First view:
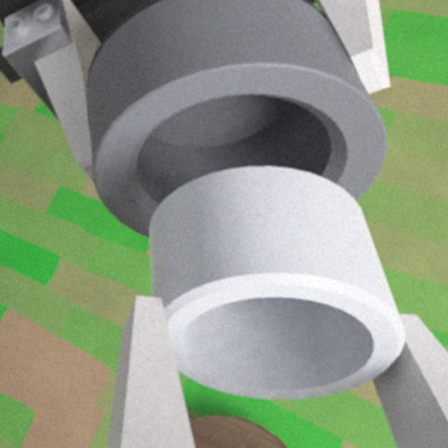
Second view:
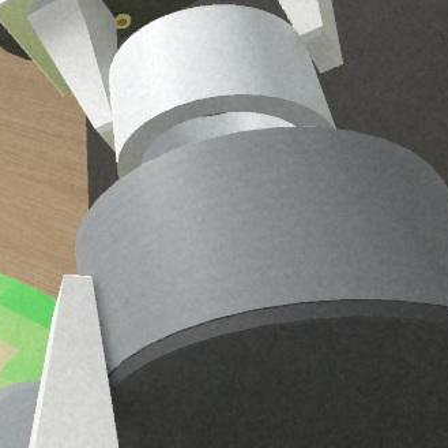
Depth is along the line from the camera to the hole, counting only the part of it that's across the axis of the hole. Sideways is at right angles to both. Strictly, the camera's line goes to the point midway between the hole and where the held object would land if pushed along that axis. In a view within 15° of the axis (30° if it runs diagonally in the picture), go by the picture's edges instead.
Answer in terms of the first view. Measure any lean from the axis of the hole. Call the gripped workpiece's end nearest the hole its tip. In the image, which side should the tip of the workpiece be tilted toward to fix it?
Left

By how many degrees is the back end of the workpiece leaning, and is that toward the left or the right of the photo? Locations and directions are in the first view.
4°, toward the left.

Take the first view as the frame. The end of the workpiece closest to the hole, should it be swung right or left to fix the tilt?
It should be swung left.

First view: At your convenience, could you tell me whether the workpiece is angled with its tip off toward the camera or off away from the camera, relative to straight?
Away
